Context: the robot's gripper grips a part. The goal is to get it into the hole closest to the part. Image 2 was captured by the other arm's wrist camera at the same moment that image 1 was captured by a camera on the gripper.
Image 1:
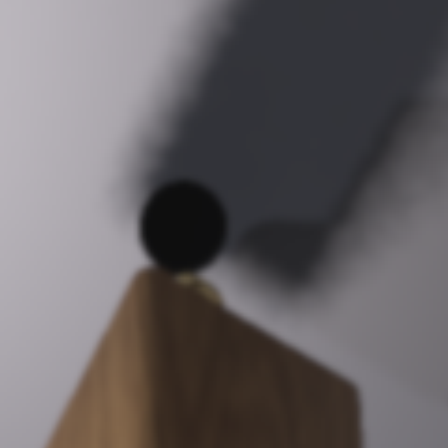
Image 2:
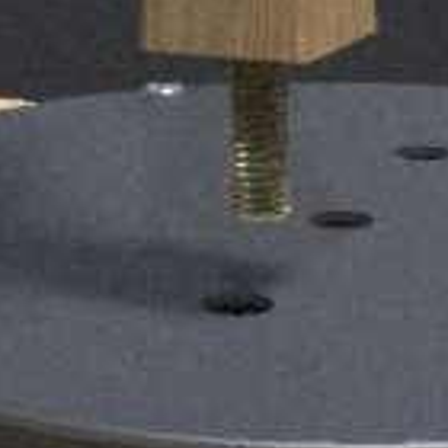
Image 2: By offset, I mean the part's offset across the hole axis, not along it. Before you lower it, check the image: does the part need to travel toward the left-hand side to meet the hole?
Yes
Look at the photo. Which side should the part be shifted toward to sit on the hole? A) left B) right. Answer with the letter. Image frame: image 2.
A
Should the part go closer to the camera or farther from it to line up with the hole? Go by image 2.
Closer
